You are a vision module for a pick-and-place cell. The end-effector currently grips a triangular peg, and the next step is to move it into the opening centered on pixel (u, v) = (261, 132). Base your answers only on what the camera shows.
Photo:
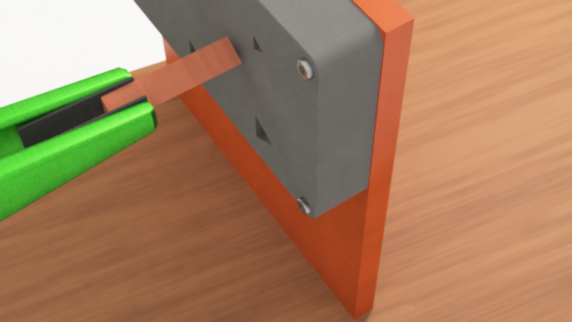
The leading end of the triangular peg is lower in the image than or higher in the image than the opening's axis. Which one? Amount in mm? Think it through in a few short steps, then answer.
Tip at [232, 52], opening at [261, 132]
Gap along the axis ≈ 1.9 mm
Pushed straight in, it lands at [237, 49]
Its miss has a component of 84.2 px up in the image
Scale that way ≈ 2.94 px/mm
Offset = 84.2 / 2.94 = 28.6 mm
Answer: 28.6 mm higher

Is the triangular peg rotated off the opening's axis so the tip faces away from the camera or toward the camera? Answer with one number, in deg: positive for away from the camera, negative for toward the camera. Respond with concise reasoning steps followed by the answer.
If it were straight, the triangular peg would be seen about 71° from end-on
It's seen about 71° from end-on
Its rear end leans 71 - 71 = 0°
Answer: 0

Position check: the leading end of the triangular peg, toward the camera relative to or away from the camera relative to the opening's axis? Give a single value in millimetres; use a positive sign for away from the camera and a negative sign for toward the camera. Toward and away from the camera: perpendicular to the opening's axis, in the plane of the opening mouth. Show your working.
Tip at [232, 52], opening at [261, 132]
Gap along the axis ≈ 1.9 mm
Pushed straight in, it lands at [237, 49]
Its miss has a component of 16.1 px toward the camera
Scale that way ≈ 0.94 px/mm
Offset = 16.1 / 0.94 = 17.1 mm
Answer: -17.1

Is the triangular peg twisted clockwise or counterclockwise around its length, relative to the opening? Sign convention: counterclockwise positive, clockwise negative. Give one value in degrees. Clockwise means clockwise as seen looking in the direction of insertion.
0
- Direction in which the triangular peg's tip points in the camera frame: [0.83, -0.45, 0.32]
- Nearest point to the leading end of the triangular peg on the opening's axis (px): [256, 134]
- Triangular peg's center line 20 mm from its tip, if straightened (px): [179, 78]
